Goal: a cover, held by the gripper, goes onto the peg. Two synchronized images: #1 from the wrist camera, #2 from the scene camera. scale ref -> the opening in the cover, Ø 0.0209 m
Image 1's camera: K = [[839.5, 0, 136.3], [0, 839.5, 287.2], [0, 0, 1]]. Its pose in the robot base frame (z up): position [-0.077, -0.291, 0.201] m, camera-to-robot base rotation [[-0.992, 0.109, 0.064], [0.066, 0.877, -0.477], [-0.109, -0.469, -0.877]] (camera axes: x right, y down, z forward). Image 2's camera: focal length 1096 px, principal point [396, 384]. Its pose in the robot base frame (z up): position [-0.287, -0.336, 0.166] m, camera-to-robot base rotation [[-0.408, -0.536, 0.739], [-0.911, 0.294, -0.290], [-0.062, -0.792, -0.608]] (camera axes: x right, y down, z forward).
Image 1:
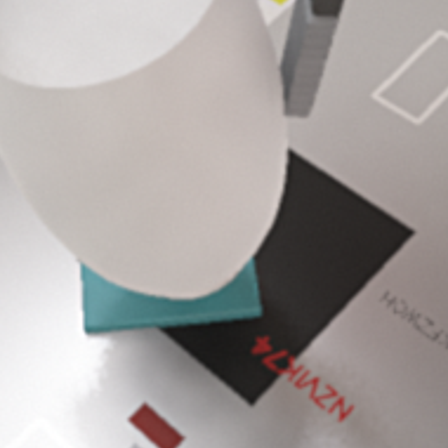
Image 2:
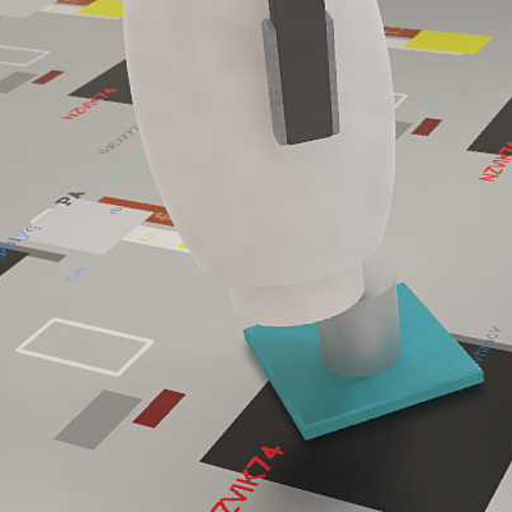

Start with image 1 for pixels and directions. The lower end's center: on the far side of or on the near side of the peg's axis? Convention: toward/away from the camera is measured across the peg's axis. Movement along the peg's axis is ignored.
near side
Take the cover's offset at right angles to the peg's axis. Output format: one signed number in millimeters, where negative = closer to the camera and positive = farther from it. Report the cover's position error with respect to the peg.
-15.4
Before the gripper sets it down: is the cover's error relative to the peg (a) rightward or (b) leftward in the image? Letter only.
a
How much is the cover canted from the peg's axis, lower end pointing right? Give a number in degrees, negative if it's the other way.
7.7
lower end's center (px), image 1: [188, 242]
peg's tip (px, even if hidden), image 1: [165, 196]
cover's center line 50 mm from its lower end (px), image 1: [137, 108]
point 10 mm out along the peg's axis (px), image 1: [161, 173]
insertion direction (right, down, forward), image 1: [0.11, 0.47, 0.88]
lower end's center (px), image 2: [299, 296]
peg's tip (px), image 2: [353, 278]
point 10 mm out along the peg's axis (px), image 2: [349, 242]
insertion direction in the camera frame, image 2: [0.06, 0.79, 0.61]
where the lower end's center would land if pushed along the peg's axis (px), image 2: [300, 304]
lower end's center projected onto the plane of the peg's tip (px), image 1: [188, 246]
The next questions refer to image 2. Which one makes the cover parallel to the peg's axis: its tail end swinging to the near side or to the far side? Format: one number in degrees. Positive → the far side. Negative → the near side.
-7.5
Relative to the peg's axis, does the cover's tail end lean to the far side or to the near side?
far side
